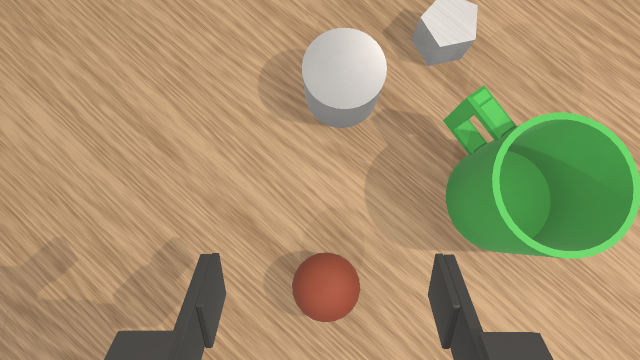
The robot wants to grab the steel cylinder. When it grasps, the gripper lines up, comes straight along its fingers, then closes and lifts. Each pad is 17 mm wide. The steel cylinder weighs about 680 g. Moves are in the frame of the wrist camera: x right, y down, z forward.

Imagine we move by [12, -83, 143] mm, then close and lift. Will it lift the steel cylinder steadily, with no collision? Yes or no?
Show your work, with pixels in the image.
Open fingertips: [293, 92] and [390, 92]
Their height above the table: 27 mm
Way in: clear.
The fingers overlap it by 23 mm from their tips.
Width at the pads: 49 mm
Once gripped, the pads press on it about 5° from head-on.
Weight: about 680 g
Center of mass: [342, 81]
The pads can hold that.
Answer: Yes
